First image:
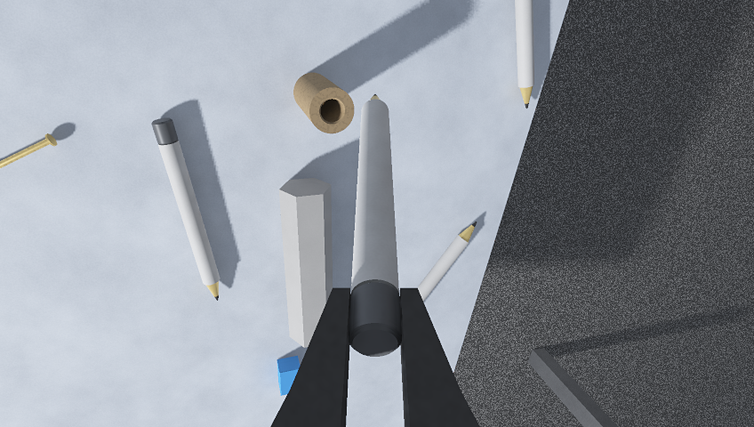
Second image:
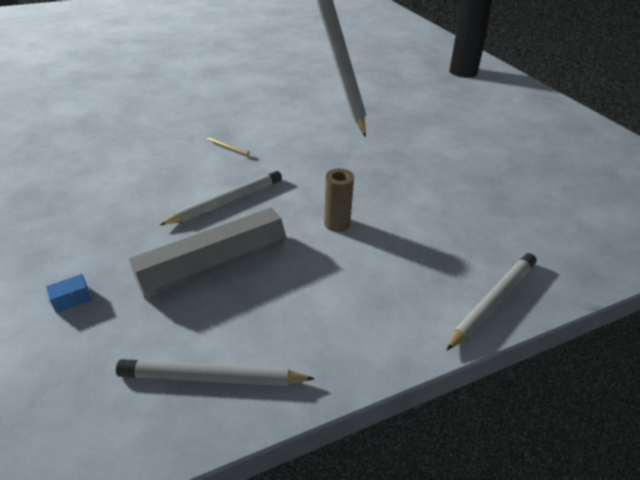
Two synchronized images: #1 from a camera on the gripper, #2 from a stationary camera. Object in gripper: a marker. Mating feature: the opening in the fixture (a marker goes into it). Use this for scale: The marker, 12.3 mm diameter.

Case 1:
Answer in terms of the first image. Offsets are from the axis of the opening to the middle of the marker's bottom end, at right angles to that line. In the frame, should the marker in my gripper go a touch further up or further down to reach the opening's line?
down
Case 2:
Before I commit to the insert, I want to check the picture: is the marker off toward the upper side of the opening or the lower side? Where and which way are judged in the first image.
It's off toward the upper side in the picture.
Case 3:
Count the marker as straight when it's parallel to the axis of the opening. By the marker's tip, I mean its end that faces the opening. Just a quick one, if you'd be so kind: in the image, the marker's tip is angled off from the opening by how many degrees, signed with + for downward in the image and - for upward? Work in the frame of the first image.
-12°
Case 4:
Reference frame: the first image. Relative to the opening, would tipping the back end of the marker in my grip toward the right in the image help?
Yes
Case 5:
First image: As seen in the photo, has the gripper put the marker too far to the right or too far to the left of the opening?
It has put it too far to the right.
